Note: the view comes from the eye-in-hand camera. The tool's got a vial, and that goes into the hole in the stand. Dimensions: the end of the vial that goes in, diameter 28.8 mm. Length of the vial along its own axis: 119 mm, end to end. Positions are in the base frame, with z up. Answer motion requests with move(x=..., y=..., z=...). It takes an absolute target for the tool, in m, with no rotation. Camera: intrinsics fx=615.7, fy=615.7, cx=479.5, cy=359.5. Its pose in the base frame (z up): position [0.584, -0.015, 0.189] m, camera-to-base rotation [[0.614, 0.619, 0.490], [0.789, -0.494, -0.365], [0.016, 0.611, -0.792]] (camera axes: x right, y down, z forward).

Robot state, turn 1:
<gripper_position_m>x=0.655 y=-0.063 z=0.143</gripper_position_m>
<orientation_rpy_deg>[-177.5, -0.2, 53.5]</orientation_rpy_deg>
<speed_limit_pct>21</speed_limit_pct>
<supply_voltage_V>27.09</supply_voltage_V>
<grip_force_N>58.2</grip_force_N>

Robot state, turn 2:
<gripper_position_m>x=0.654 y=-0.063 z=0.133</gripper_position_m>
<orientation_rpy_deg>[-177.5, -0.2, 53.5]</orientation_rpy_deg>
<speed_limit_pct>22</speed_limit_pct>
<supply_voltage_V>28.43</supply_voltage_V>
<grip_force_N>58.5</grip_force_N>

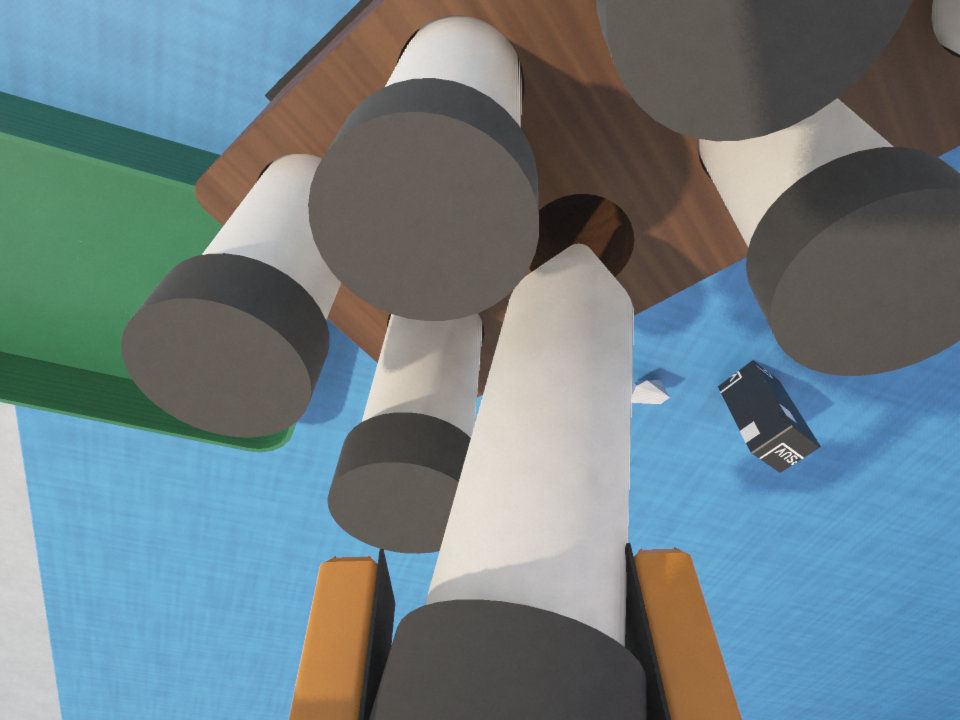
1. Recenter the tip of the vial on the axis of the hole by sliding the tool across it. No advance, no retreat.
move(x=0.655, y=-0.063, z=0.133)
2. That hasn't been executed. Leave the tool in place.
move(x=0.654, y=-0.063, z=0.133)
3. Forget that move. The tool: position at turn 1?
x=0.655 y=-0.063 z=0.143
